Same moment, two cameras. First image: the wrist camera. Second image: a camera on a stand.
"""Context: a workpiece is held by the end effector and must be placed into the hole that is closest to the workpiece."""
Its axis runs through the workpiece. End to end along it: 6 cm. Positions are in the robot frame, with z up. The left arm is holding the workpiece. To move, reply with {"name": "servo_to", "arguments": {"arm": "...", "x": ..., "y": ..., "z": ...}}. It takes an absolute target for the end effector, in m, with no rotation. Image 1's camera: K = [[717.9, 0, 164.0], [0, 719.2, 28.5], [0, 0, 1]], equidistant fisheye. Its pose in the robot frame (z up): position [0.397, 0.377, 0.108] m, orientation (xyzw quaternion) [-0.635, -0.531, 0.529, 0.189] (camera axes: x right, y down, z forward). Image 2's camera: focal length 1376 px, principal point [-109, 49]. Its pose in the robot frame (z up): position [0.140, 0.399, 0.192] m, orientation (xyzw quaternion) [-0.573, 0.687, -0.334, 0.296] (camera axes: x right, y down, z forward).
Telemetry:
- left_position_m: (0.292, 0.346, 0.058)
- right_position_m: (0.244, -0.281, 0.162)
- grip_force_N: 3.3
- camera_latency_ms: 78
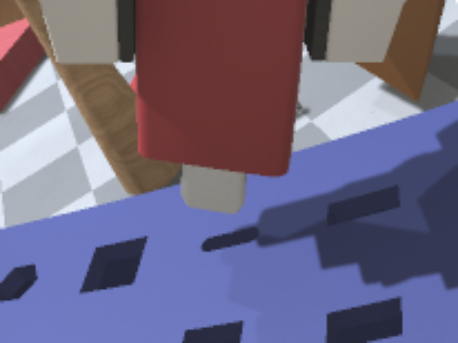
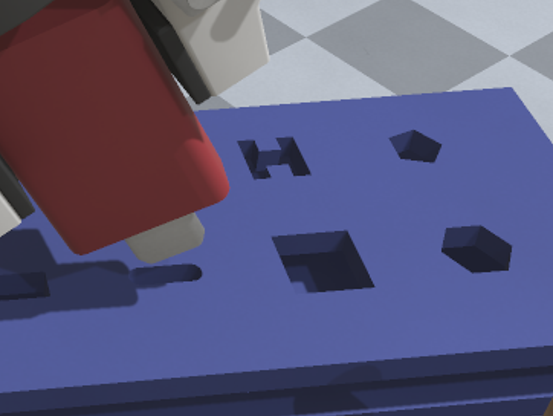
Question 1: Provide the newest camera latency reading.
78 ms

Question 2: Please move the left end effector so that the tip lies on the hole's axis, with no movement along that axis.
{"name": "servo_to", "arguments": {"arm": "left", "x": 0.294, "y": 0.346, "z": 0.058}}

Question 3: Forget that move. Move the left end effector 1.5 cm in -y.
{"name": "servo_to", "arguments": {"arm": "left", "x": 0.292, "y": 0.331, "z": 0.058}}
